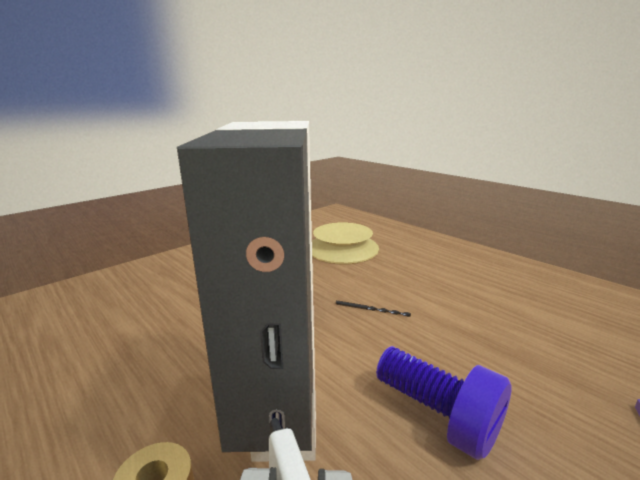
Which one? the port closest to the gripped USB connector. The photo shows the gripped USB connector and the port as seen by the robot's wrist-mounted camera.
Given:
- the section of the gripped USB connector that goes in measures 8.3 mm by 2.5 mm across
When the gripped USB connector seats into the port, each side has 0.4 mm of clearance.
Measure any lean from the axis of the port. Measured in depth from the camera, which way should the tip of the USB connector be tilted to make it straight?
Toward the camera
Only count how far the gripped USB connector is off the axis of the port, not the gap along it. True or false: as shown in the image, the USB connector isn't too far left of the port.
False
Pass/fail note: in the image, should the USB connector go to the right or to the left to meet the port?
To the right
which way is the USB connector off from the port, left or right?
left
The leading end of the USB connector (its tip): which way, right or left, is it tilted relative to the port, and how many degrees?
Left, 20°
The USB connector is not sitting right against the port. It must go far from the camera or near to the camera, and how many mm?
Far from the camera, by 3 mm.
